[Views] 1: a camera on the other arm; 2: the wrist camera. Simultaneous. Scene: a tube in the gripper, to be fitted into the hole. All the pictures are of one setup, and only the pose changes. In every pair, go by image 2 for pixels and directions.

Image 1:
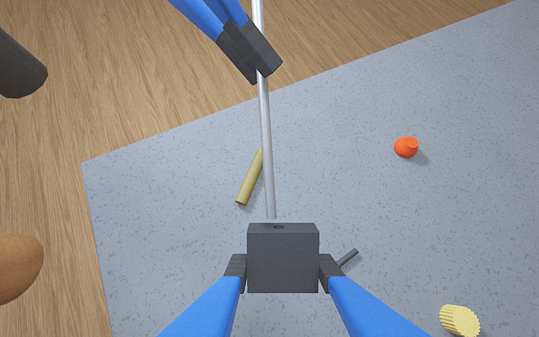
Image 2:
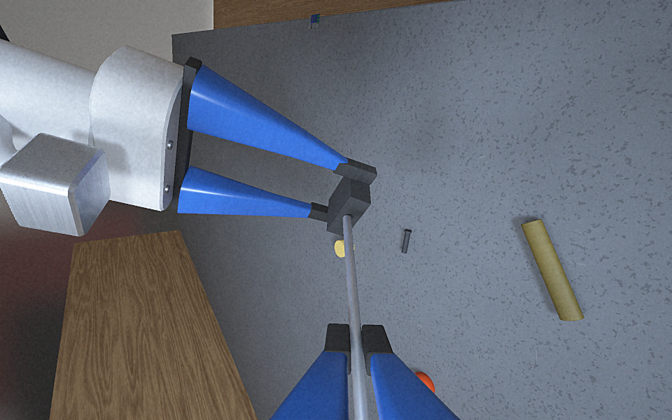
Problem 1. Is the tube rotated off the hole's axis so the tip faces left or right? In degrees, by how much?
left, 3.3 degrees
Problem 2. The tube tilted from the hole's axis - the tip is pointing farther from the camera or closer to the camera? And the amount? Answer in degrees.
farther, 2.6 degrees
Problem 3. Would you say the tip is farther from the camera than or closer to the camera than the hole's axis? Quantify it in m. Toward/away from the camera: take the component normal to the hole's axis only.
closer, 0.005 m
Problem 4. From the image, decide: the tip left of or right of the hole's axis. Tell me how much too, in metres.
left, 0.002 m

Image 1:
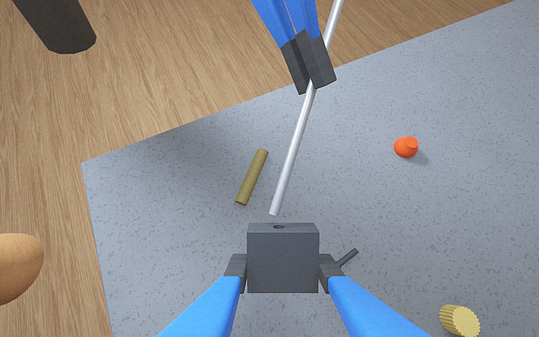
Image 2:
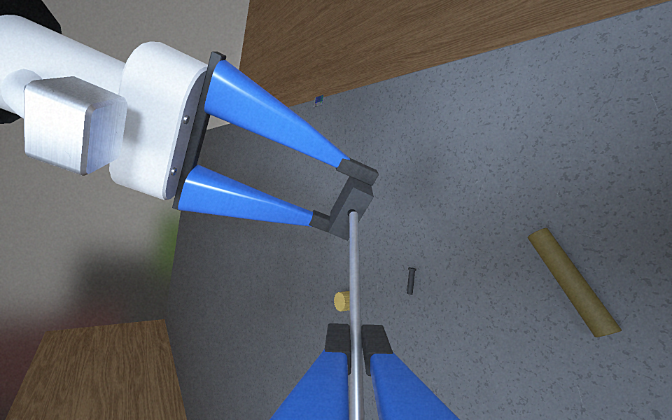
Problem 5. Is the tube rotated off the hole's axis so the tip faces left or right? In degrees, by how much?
right, 1.5 degrees
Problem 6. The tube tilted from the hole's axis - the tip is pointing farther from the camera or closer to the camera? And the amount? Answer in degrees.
closer, 19.0 degrees
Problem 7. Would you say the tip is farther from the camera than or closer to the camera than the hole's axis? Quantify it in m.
closer, 0.003 m
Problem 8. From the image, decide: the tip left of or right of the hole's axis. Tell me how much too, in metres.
right, 0.001 m
